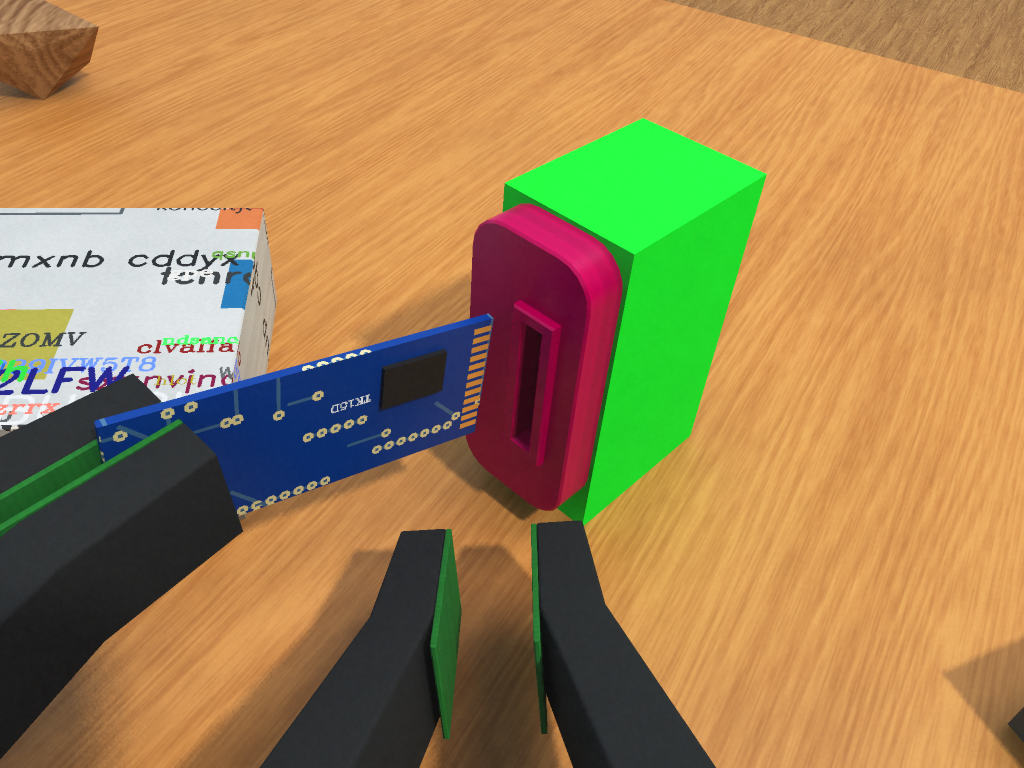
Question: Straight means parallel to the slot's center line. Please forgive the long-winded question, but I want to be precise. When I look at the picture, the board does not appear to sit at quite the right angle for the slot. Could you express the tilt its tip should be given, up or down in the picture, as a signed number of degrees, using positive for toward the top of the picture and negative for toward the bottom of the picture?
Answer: +13°

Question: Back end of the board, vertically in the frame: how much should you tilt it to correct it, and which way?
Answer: 13°, down

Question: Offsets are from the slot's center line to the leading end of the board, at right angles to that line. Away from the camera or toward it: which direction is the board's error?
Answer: Away from the camera.

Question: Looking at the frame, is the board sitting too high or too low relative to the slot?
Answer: Too high

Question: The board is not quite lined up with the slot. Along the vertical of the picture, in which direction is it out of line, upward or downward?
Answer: Upward
